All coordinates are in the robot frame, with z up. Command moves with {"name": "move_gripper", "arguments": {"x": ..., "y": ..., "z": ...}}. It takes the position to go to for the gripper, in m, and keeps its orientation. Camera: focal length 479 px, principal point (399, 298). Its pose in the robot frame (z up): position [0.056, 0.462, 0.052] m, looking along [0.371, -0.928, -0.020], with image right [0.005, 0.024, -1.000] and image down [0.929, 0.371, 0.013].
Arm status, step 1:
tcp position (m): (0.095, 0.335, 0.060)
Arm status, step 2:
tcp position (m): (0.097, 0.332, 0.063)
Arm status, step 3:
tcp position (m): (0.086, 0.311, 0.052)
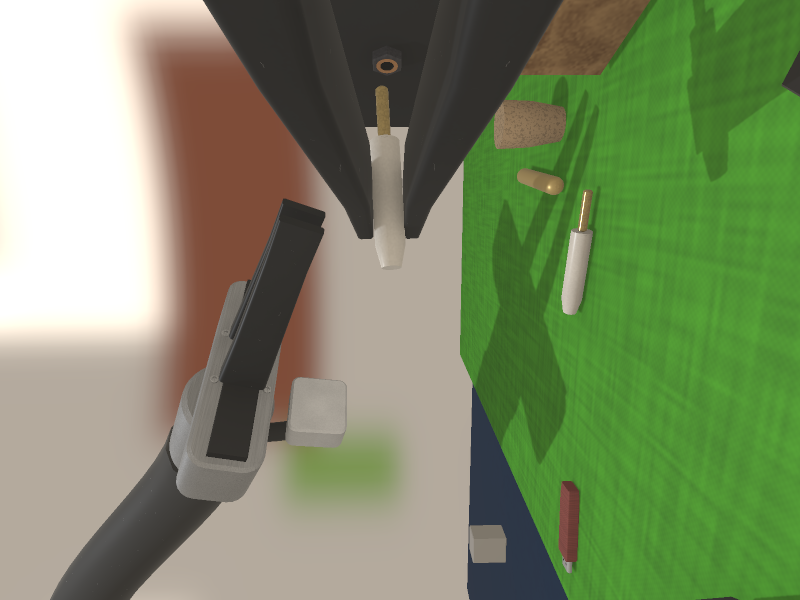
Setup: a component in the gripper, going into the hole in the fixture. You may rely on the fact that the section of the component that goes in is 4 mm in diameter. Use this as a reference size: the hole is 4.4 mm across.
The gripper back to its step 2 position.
{"name": "move_gripper", "arguments": {"x": 0.097, "y": 0.332, "z": 0.063}}
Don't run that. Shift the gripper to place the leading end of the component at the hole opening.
{"name": "move_gripper", "arguments": {"x": 0.079, "y": 0.305, "z": 0.050}}
